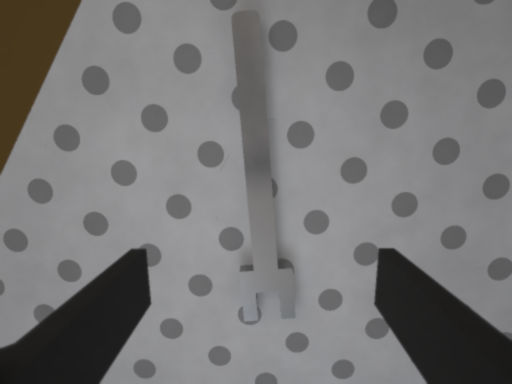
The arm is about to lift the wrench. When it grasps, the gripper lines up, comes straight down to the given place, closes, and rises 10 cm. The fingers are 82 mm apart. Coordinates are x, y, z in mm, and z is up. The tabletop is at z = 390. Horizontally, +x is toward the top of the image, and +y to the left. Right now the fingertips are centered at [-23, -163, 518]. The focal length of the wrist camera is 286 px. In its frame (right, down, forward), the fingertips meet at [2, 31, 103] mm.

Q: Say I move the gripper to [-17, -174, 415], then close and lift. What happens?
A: The fingers miss it, and close on air.

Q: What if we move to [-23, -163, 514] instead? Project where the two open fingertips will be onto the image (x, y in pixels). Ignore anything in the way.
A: [153, 271] and [371, 271]

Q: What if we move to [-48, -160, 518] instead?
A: [148, 336] and [364, 337]

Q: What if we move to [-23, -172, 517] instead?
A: [175, 275] and [400, 275]

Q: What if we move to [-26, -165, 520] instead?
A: [155, 286] and [385, 286]
